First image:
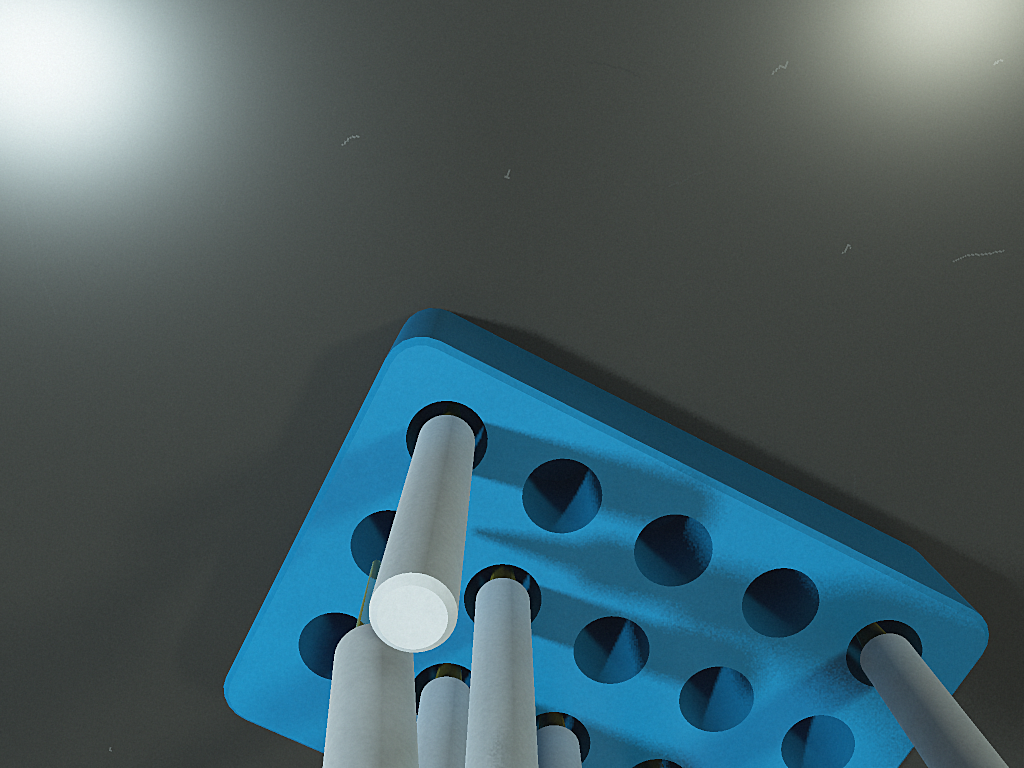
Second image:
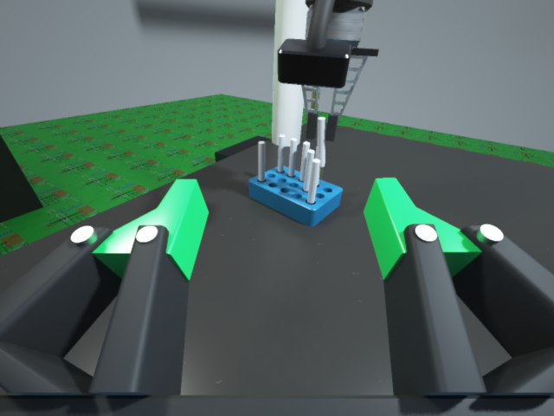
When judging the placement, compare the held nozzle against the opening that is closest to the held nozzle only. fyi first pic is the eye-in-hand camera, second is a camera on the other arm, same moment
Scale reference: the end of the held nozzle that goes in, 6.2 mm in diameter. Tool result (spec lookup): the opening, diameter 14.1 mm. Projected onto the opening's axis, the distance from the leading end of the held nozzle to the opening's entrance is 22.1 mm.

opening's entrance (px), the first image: (390, 546)
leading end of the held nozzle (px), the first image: (376, 563)
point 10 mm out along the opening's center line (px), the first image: (382, 572)
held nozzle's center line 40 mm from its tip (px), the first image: (372, 727)
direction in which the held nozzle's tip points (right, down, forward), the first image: [-0.13, -0.26, 0.96]
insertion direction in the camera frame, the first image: [-0.01, -0.26, 0.96]
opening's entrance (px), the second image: (319, 195)
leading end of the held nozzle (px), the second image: (320, 184)
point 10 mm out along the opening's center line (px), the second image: (320, 189)
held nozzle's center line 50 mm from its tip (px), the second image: (321, 147)
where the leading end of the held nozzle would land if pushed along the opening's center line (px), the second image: (318, 198)
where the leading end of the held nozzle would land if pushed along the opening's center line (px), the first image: (394, 505)

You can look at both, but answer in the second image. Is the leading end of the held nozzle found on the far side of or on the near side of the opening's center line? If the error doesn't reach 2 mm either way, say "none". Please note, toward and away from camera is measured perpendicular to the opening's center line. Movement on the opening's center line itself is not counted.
near side

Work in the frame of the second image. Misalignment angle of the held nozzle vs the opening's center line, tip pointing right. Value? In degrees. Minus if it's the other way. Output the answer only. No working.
7

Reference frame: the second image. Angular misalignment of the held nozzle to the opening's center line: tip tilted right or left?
right
